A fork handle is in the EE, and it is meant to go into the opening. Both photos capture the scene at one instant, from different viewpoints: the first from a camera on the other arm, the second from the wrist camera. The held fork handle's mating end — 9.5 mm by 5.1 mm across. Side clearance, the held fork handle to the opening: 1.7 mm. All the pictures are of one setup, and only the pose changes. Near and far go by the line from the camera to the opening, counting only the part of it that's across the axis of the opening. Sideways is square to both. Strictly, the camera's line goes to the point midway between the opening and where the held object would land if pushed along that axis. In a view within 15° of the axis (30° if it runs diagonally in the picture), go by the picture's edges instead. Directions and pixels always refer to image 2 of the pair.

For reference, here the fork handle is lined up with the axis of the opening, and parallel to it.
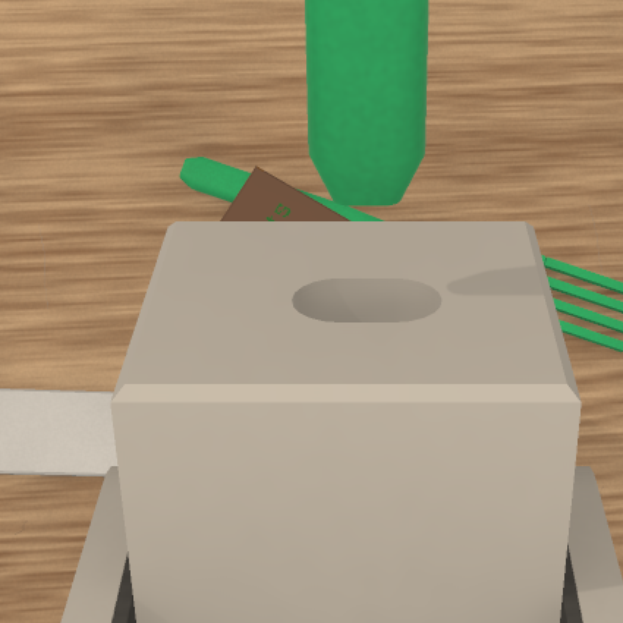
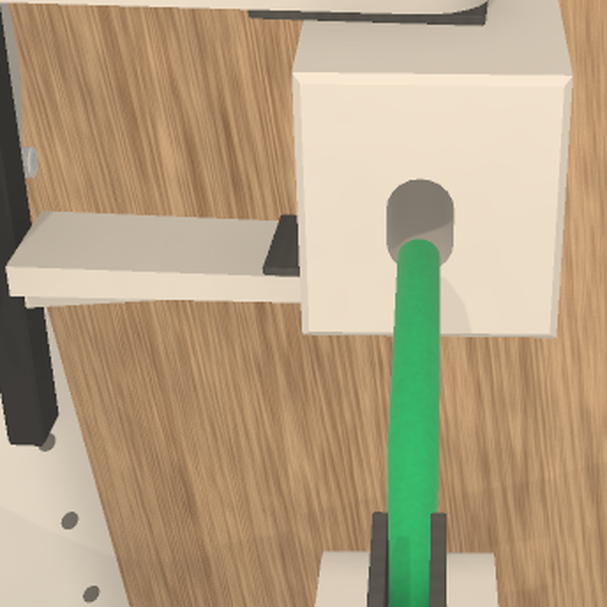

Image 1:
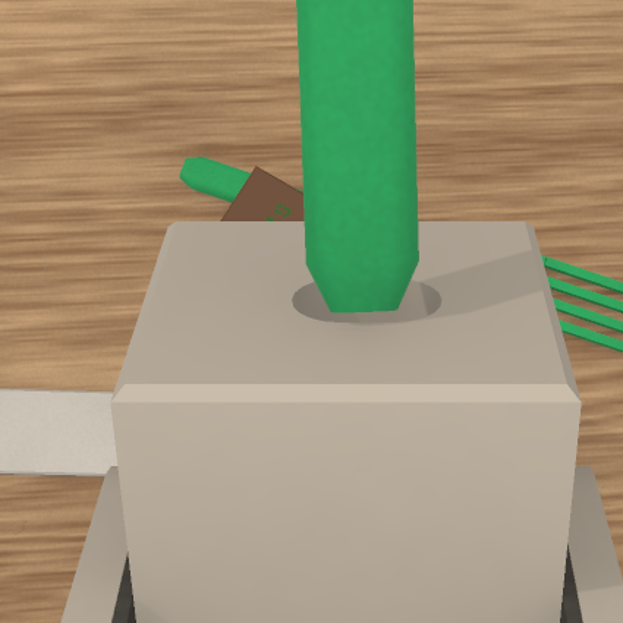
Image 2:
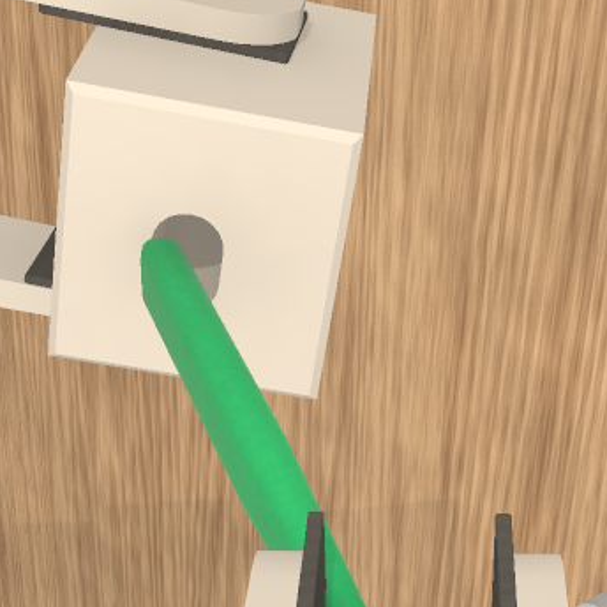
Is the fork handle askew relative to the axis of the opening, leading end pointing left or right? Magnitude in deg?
Left, 21.1°

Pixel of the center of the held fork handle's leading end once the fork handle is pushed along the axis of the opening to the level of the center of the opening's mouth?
(155, 256)

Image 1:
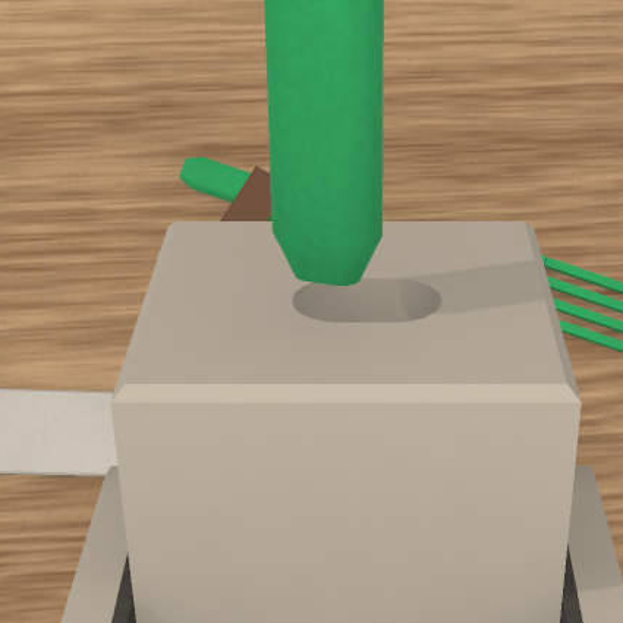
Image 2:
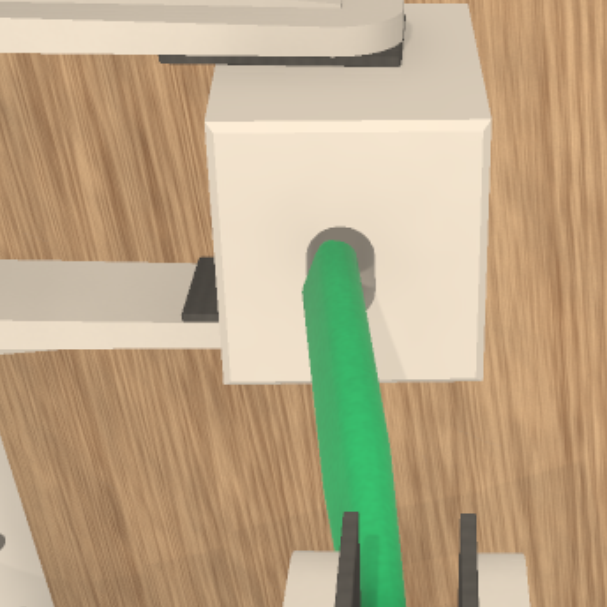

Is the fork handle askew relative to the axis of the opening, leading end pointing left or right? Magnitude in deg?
Left, 4.1°

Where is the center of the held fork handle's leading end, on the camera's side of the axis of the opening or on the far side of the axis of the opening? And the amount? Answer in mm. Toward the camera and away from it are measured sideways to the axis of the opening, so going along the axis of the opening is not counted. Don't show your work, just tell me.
Camera's side, 3.3 mm

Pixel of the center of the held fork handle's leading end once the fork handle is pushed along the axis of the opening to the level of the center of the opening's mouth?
(327, 250)

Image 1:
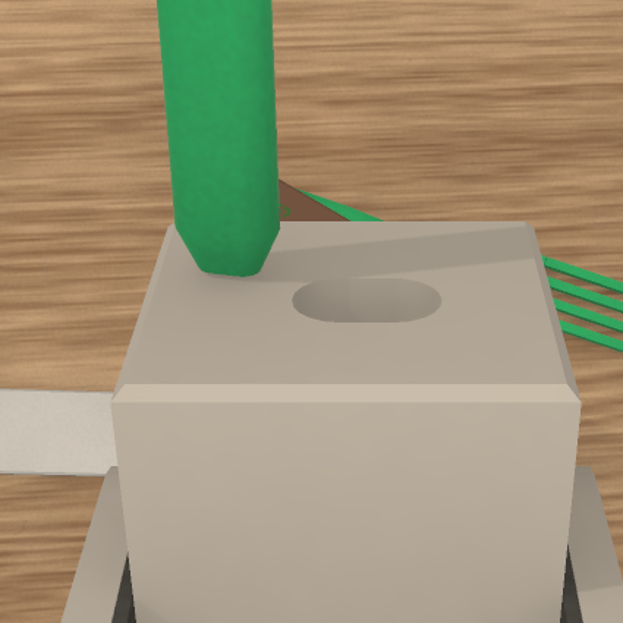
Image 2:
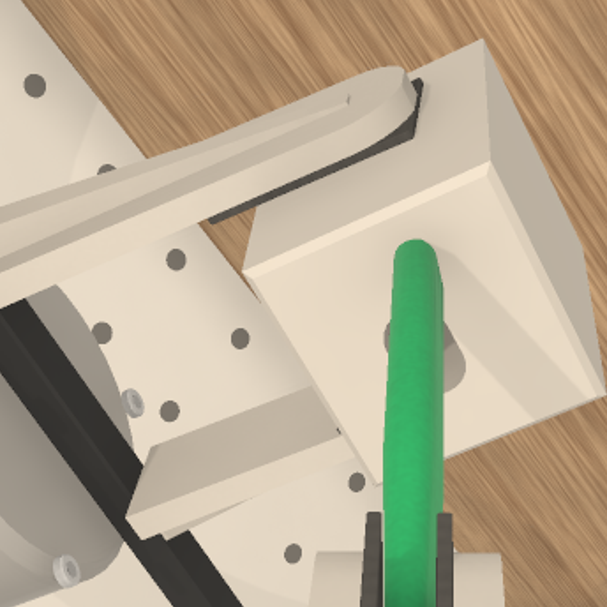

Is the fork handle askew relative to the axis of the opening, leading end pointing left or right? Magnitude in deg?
0.0°

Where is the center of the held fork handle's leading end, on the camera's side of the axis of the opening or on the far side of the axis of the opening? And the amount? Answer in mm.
Camera's side, 13.3 mm

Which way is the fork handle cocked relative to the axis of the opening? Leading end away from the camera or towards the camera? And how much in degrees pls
0.0°

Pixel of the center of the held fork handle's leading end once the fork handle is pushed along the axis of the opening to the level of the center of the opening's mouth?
(419, 257)

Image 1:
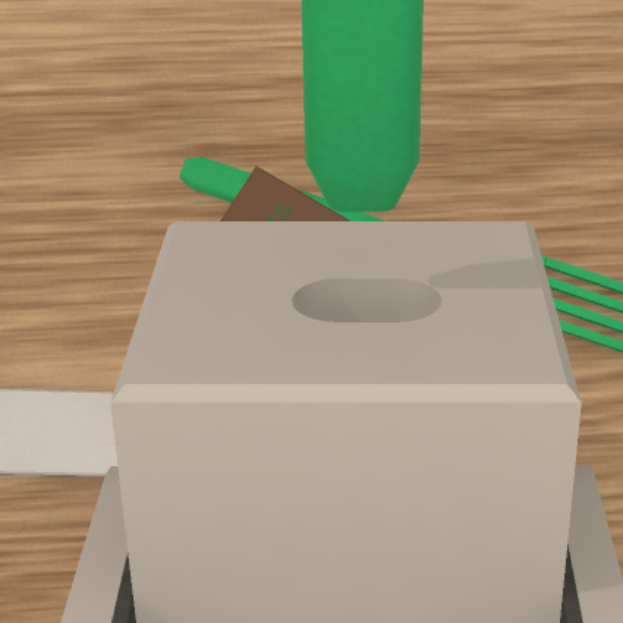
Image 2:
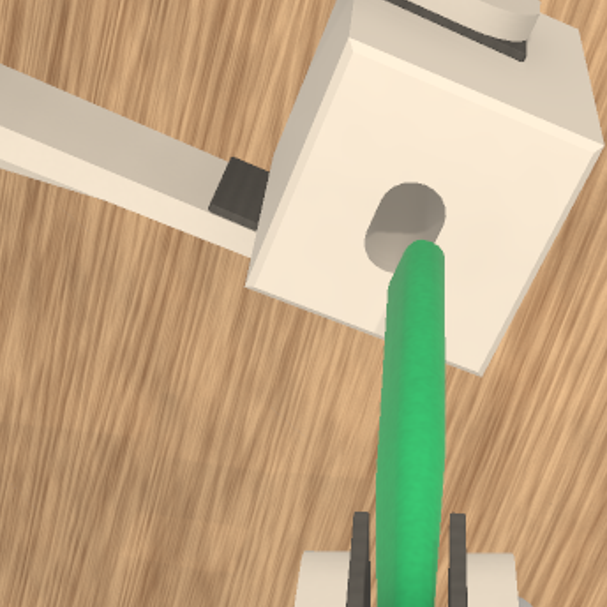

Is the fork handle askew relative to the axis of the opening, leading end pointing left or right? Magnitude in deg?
Right, 0.2°

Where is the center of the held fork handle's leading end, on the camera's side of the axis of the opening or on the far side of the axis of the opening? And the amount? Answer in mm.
Far side, 0.2 mm

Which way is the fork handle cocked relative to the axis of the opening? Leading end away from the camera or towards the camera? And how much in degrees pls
Towards, 0.1°

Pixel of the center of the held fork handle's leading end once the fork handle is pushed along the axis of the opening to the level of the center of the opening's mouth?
(417, 230)
